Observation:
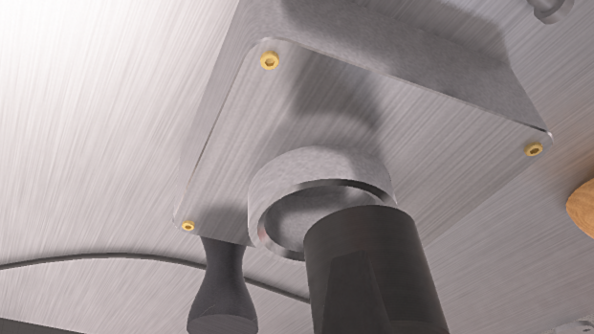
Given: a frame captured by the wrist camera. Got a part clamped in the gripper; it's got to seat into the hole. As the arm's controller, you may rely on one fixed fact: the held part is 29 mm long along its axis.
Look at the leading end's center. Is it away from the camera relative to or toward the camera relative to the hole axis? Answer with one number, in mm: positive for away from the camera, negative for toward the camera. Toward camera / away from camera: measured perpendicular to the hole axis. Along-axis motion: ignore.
-6
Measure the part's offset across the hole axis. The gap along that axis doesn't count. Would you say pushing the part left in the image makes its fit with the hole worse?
No
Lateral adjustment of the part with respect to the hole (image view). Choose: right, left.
Left
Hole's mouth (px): (322, 228)
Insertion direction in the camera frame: [0.01, -0.79, 0.61]
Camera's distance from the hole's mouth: 12.8 cm
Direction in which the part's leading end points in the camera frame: [-0.01, -0.79, 0.61]
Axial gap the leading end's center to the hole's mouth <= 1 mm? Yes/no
No
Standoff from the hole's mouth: 9 mm
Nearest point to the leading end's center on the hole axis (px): (326, 256)
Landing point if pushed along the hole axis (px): (353, 209)
